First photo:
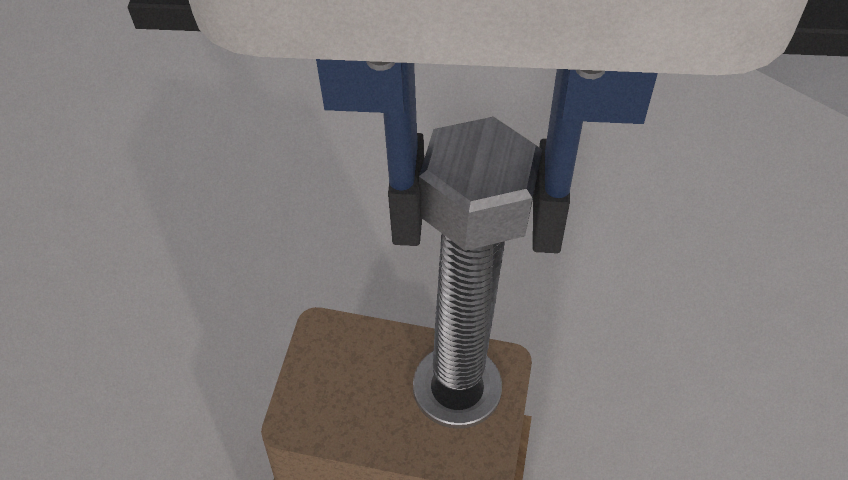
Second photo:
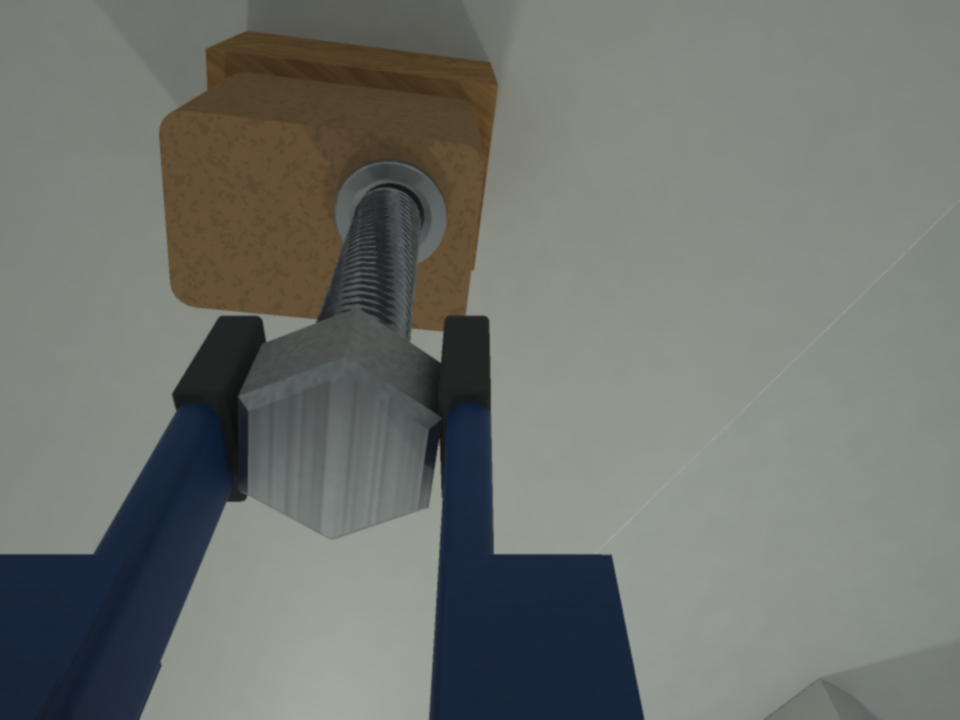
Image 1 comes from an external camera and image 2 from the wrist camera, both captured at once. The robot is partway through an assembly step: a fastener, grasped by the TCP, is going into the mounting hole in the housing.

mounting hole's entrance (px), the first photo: (457, 383)
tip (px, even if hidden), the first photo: (458, 367)
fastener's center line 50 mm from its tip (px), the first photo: (468, 275)
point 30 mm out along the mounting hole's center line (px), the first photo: (462, 333)
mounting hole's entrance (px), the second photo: (390, 218)
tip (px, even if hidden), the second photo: (387, 218)
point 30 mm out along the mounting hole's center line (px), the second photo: (380, 263)
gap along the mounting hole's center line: 6.3 mm
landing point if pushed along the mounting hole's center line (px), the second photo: (389, 210)
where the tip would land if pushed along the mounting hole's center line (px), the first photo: (457, 377)
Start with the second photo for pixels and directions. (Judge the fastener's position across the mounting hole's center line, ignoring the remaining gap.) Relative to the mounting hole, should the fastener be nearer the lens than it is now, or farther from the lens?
Farther
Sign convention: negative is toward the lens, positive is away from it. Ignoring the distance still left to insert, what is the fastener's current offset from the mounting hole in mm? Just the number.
-1.8
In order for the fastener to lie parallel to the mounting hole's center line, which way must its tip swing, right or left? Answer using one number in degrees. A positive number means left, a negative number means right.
0
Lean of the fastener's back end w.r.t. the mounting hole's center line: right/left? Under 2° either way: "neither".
neither
